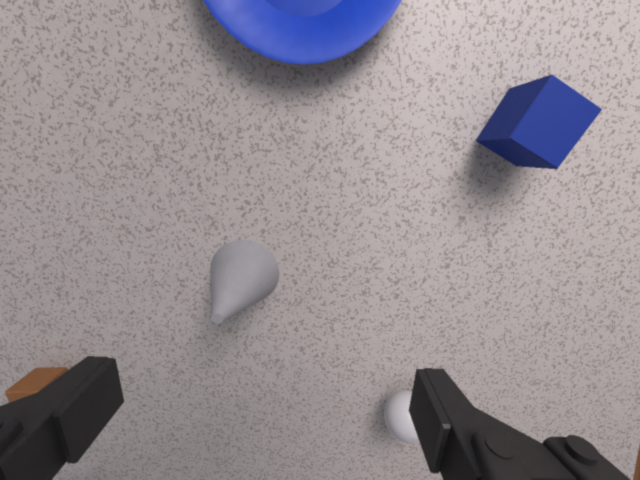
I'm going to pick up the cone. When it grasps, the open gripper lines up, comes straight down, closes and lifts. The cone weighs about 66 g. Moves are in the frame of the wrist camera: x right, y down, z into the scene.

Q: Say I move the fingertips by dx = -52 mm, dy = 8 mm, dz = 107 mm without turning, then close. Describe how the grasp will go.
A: It's held firmly, and lifts cleanly.

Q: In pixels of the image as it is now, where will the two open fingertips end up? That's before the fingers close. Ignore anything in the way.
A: (158, 308) and (276, 313)

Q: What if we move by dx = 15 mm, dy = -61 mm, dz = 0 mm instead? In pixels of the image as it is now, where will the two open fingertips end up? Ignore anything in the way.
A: (178, 143) and (467, 158)

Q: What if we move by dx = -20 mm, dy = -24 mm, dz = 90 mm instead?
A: (196, 259) and (326, 265)
